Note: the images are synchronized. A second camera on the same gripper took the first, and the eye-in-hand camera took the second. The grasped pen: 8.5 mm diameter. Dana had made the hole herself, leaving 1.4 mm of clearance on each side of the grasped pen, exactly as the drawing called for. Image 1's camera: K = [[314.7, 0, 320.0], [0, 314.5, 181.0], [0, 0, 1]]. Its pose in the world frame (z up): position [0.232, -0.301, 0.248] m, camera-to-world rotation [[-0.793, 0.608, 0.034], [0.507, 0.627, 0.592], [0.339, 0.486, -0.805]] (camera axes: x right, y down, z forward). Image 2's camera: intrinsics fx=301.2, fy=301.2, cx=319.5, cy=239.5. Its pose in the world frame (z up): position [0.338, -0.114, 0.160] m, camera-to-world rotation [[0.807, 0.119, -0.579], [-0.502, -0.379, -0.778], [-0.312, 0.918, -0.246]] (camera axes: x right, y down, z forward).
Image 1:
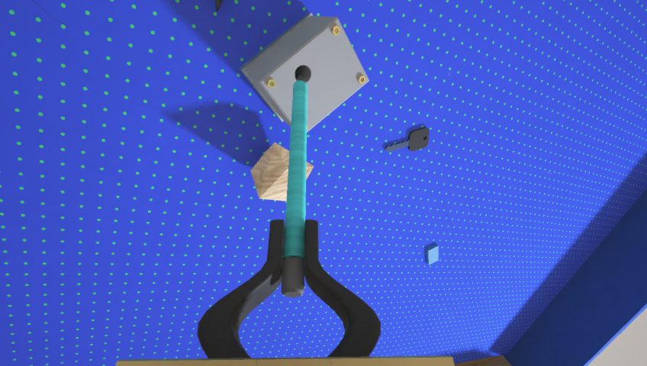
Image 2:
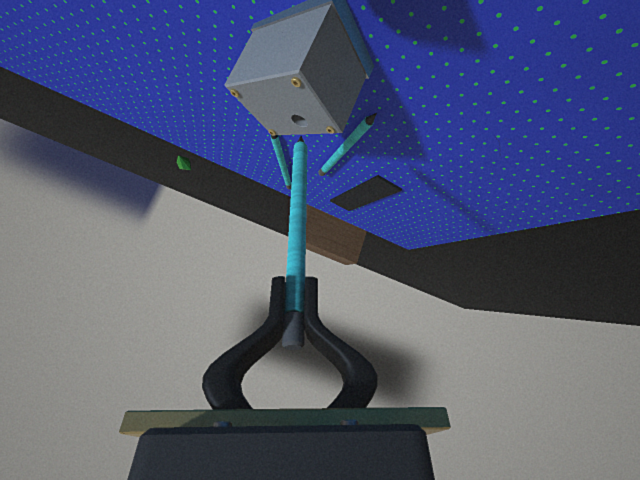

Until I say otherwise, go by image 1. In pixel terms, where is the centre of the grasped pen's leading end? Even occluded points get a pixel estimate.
x=300, y=74

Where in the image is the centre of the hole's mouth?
x=303, y=74

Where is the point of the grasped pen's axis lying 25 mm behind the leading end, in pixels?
x=299, y=100

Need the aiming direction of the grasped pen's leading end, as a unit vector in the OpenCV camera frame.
[-0.02, -0.80, 0.60]

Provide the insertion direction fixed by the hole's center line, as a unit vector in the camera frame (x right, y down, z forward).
[-0.39, -0.44, 0.81]

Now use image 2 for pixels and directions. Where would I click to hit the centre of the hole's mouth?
x=299, y=121

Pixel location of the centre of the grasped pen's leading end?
x=301, y=136

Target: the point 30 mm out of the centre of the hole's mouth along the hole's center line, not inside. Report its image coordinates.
x=281, y=160

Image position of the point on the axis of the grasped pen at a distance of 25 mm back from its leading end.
x=300, y=161

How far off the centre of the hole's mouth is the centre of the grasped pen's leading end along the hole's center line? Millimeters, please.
8.8 mm

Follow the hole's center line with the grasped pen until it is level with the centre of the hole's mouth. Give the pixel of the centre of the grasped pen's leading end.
x=306, y=124

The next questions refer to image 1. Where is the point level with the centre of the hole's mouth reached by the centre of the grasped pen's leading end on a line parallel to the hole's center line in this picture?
x=296, y=72

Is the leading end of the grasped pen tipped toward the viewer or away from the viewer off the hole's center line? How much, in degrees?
away, 8 deg

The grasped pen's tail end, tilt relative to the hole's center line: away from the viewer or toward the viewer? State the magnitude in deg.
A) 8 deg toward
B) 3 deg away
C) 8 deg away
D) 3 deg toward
A

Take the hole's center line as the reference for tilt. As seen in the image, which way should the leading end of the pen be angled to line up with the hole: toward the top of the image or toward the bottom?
bottom

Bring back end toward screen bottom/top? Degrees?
Toward screen top, 32°

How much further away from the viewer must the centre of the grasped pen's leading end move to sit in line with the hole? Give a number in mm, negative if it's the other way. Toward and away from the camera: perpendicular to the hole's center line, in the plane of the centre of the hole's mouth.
4.9

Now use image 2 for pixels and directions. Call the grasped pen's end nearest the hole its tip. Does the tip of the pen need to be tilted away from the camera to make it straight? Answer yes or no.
no

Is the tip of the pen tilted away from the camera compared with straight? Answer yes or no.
yes

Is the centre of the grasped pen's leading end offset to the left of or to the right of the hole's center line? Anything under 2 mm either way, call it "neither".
right

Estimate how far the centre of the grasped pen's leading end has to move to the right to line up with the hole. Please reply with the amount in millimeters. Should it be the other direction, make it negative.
-5.0
